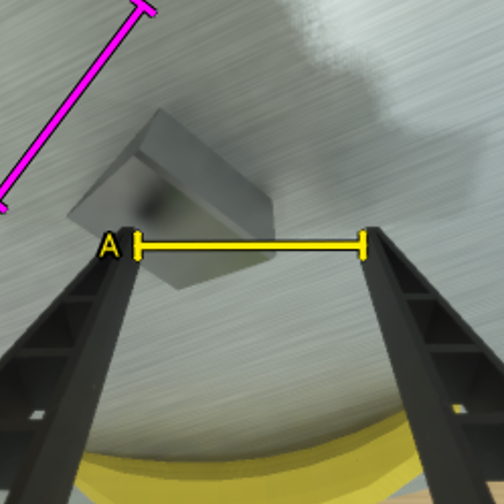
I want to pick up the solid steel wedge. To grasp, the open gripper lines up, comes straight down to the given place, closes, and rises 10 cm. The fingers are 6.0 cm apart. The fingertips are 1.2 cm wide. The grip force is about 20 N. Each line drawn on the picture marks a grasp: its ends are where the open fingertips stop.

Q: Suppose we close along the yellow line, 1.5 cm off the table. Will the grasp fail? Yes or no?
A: Yes
